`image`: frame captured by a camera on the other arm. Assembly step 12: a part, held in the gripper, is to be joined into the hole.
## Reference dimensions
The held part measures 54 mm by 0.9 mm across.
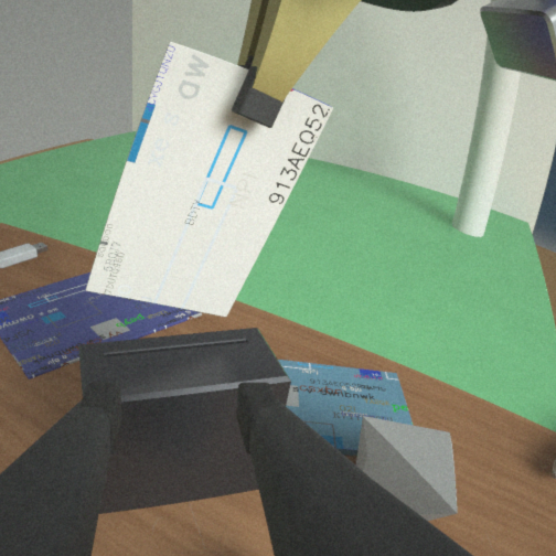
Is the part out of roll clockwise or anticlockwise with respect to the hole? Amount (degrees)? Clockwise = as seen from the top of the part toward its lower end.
clockwise, 1°

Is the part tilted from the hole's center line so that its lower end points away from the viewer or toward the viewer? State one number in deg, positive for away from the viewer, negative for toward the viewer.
4

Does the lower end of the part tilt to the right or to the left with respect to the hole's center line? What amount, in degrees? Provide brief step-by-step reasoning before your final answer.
Lower end at [159, 303]
50 mm back along its center line: [211, 178]
If it were straight, that would be at [160, 166]
The difference has a component of 51.9 px to the right
At about 3.22 px/mm, that's 51.9 / 3.22 = 16.1 mm
Its top leans asin(16.1 / 50) = 19° that way, so its lower end points to the left
Answer: left, 19°

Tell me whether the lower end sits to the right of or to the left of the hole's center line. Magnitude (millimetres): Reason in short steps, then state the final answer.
Lower end at [159, 303], hole at [177, 347]
Gap along the axis ≈ 17.1 mm
Pushed straight in, it lands at [159, 343]
Its miss has a component of 18.7 px to the left
Scale that way ≈ 2.66 px/mm
Offset = 18.7 / 2.66 = 7.0 mm
Answer: left, 7.0 mm

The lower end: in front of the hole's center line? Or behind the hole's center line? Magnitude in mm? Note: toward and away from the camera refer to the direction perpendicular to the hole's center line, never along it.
behind, 2.8 mm

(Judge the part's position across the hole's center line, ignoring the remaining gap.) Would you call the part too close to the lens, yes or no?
No
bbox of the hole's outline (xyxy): [105, 339, 246, 356]
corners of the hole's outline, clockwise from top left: [105, 353], [245, 339], [246, 341], [106, 356]
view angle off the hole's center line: 55°
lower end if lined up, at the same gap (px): [178, 307]
